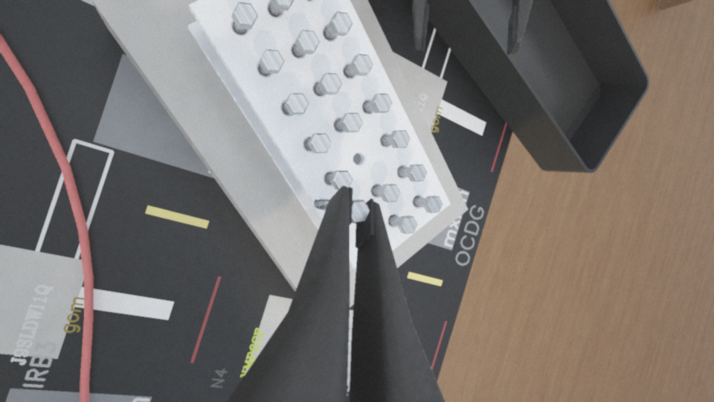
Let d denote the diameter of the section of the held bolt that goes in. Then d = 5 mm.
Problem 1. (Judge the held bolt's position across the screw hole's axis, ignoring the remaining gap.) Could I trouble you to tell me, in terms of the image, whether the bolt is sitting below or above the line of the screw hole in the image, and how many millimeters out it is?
Below, 22.2 mm
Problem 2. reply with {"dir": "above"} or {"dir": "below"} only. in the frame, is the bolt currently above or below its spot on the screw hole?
{"dir": "below"}
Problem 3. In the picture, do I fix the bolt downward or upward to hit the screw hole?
Fix it upward in the picture.
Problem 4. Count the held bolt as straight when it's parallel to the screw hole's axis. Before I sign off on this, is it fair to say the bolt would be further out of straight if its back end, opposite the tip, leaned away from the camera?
Yes
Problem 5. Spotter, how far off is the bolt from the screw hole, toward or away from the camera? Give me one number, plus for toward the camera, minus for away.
+17.8 mm
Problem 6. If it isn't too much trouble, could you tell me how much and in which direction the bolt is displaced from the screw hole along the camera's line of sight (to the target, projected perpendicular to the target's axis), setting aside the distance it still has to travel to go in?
17.8 mm toward the camera
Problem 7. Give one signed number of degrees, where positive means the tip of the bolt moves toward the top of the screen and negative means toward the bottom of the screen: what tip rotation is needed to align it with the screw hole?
2.1
